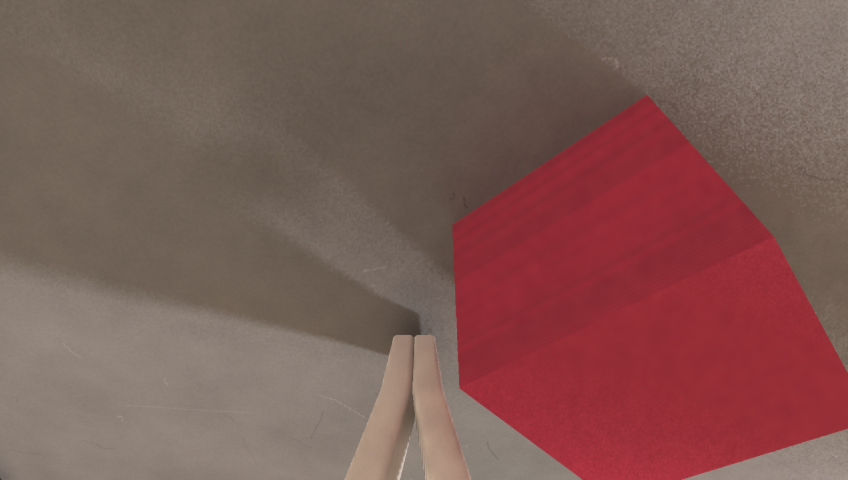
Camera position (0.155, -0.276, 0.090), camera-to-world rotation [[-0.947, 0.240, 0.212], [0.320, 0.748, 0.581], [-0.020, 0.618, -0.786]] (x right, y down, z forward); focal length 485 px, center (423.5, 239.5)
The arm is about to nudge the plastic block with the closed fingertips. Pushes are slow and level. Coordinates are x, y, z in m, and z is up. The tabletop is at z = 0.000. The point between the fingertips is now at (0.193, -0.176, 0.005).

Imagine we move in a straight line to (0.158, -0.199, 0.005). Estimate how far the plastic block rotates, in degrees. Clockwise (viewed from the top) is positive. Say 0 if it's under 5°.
16

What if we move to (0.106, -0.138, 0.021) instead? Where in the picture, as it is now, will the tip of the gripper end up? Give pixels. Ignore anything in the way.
(782, 429)

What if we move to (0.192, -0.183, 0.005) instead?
(408, 338)
